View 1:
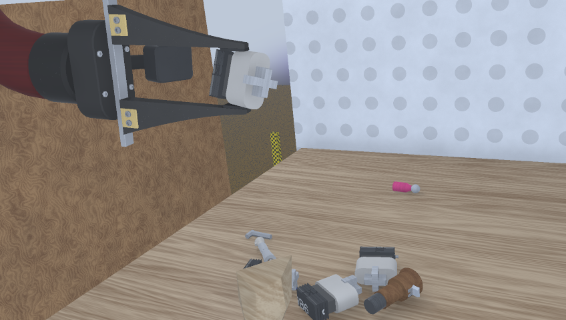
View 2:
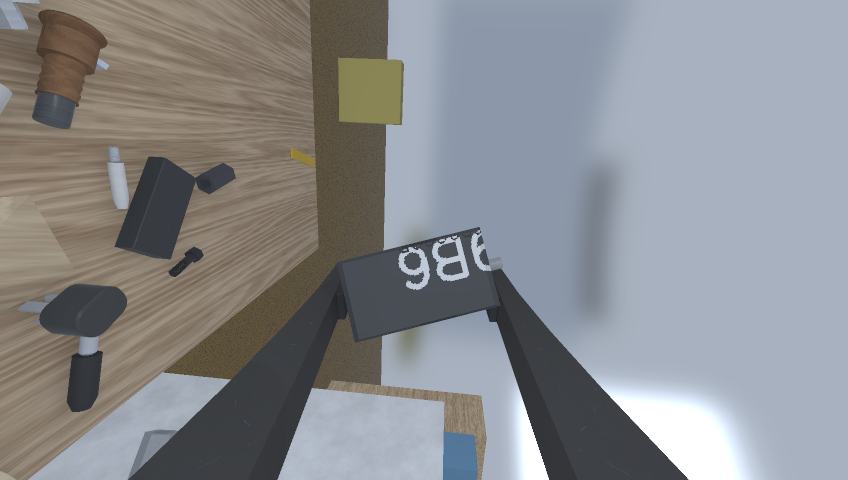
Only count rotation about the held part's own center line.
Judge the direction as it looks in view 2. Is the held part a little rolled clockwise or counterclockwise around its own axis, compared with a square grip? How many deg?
counterclockwise, 15°
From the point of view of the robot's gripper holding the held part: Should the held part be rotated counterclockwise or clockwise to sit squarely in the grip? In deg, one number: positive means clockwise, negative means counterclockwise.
15
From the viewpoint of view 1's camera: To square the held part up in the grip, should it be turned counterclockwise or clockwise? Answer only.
counterclockwise
